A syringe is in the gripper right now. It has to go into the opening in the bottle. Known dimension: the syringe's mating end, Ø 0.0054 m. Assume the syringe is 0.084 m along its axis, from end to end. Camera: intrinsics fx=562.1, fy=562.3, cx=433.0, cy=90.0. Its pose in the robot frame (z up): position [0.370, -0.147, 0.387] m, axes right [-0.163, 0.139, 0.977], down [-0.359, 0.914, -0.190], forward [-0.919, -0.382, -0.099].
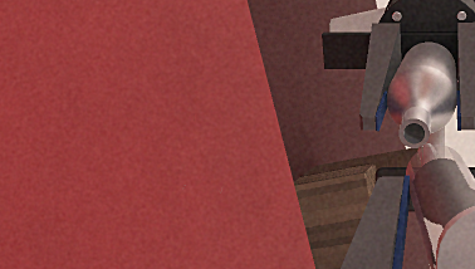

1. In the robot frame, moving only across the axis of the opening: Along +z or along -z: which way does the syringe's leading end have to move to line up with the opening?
-z
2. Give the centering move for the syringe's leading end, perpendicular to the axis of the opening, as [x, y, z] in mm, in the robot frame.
[-1.0, 1.7, -5.4]
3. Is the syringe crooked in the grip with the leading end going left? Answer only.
Yes
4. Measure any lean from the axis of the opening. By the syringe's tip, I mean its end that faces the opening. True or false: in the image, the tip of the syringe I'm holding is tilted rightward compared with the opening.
False
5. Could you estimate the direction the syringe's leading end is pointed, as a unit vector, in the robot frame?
[-0.79, -0.58, -0.20]
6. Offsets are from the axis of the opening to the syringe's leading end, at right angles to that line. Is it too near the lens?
Yes
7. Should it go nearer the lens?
No
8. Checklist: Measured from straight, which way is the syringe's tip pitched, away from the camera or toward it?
The tip is pitched 2° away from the camera.
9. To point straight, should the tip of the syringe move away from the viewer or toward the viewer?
toward
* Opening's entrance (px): (414, 133)
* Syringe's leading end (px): (426, 150)
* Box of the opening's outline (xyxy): [403, 123, 424, 143]
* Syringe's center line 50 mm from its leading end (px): (463, 238)
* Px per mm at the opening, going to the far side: 3.1
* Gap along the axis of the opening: 25.8 mm
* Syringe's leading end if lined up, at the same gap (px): (407, 161)
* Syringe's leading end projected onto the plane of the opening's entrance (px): (429, 124)
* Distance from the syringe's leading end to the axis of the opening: 5.8 mm
